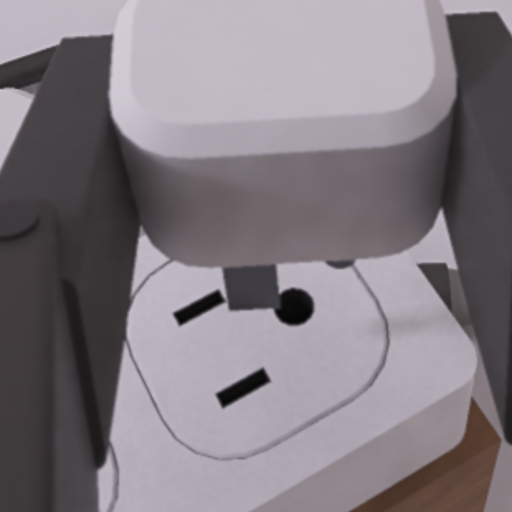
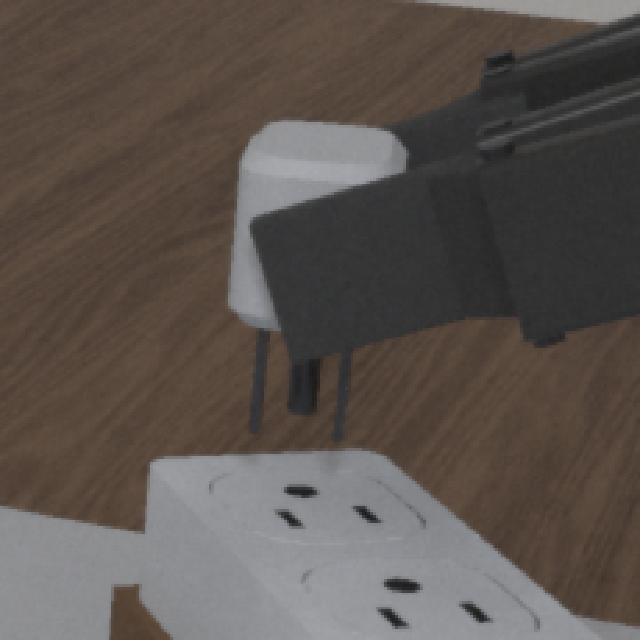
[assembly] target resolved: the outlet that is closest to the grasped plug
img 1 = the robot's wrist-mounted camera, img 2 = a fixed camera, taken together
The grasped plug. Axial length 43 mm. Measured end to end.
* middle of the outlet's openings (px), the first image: (255, 327)
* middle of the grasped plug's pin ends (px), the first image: (293, 257)
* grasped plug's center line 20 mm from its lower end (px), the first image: (288, 169)
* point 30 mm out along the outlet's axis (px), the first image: (233, 211)
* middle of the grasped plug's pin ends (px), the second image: (299, 422)
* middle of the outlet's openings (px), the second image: (315, 504)
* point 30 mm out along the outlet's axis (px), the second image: (337, 315)
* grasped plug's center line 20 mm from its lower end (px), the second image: (311, 295)
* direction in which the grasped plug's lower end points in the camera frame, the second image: [-0.05, 0.91, 0.40]
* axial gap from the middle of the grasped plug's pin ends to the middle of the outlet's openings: 11 mm
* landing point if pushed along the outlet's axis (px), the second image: (291, 489)
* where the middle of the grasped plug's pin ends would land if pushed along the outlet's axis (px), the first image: (297, 295)
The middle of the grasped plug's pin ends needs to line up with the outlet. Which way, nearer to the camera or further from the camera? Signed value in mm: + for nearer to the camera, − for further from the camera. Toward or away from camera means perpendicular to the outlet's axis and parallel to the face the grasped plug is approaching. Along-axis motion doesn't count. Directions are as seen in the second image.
6
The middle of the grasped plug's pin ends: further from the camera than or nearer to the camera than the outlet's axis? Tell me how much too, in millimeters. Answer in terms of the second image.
6 mm further
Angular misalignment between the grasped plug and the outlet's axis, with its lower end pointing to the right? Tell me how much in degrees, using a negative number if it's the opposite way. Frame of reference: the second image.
1
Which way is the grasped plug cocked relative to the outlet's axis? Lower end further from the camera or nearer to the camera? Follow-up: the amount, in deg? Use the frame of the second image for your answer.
1° nearer
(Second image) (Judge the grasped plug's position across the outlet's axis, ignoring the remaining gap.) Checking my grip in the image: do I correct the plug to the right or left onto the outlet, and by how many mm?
Right, 4 mm
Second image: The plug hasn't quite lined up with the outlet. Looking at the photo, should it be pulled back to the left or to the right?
It should be pulled back to the right.
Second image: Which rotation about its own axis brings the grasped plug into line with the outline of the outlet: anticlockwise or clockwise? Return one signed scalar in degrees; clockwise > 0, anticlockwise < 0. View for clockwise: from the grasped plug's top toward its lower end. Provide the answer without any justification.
-26
